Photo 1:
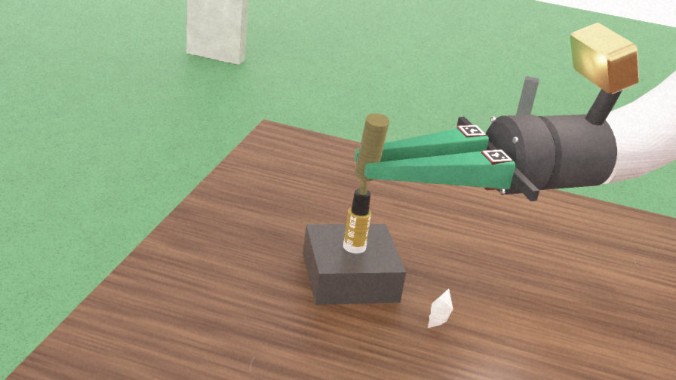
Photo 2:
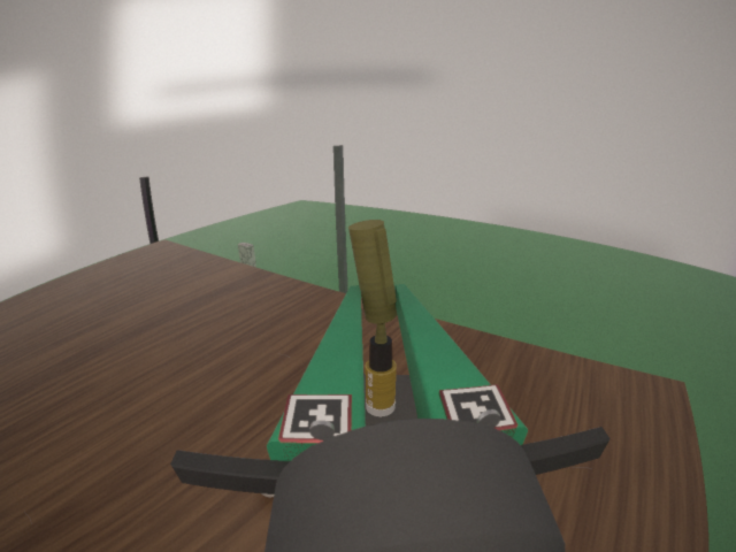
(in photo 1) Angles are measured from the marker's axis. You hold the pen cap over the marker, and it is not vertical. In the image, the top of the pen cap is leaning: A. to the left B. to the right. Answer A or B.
B
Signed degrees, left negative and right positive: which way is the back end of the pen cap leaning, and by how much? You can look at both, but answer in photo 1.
+3°
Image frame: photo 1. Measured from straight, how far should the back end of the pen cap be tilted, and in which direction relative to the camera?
8°, away from the camera
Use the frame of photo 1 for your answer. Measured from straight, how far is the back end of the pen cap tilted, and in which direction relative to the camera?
8°, toward the camera
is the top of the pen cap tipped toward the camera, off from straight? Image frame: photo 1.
yes
